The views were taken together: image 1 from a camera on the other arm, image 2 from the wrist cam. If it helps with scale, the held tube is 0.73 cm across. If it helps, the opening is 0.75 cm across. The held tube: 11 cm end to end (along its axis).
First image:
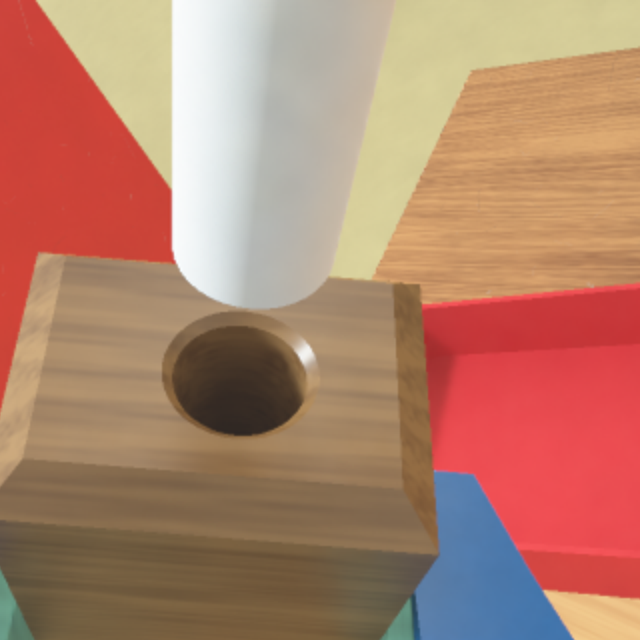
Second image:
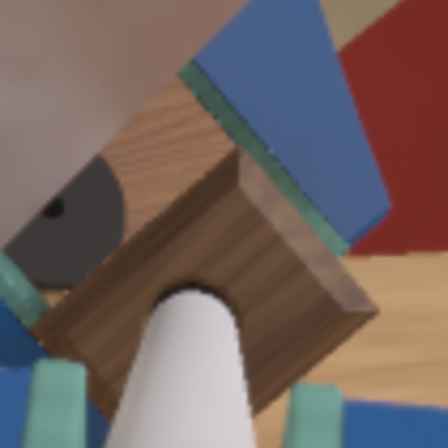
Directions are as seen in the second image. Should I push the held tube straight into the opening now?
Yes. It's lined up and straight, so guide it straight in.
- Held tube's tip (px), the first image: (254, 246)
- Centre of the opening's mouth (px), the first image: (240, 372)
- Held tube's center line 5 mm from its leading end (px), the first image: (265, 153)
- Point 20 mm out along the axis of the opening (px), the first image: (282, 13)
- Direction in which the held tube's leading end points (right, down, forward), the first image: [-0.05, 0.49, 0.87]
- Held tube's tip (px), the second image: (191, 337)
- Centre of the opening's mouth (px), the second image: (191, 326)
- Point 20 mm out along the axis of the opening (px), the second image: (189, 351)
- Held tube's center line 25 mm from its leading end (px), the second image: (187, 376)
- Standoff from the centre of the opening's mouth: 9 mm
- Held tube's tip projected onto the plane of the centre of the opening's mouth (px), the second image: (192, 326)
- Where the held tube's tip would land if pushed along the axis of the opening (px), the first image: (240, 371)
